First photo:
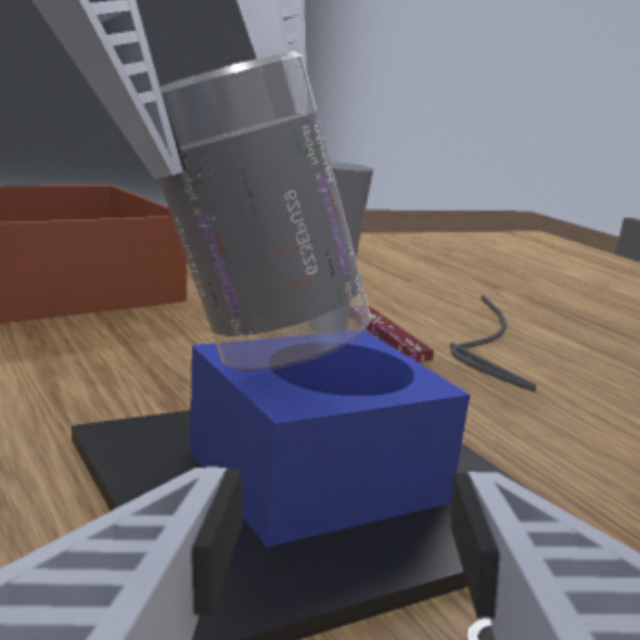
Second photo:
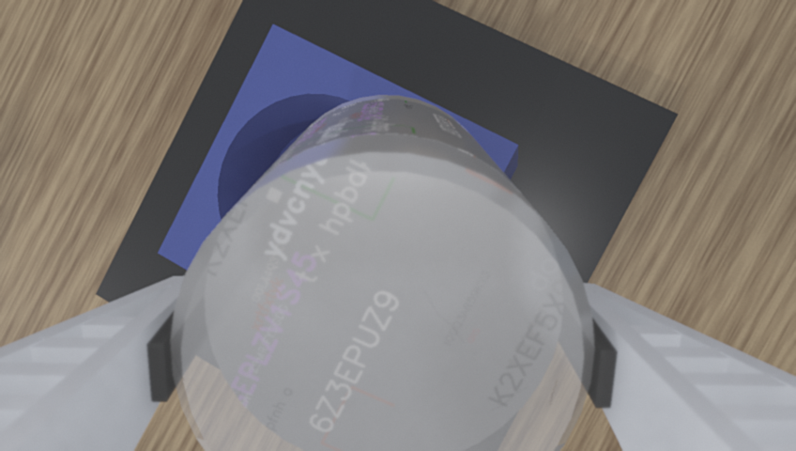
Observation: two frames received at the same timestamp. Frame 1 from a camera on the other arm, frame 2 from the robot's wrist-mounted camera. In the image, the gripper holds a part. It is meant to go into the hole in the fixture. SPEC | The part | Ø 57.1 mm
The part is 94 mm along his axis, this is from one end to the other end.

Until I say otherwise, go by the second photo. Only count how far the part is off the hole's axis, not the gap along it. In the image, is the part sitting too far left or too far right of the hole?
Right
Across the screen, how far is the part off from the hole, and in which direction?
26.6 mm to the right
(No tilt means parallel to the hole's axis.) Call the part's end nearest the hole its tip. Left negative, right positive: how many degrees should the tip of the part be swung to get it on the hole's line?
10°
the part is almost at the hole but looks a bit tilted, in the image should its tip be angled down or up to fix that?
its tip should be angled down.
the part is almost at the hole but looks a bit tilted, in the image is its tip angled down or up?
its tip is angled up.
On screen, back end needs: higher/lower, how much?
Higher, 18°
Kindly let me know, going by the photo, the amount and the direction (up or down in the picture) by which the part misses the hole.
Down, 4.6 mm
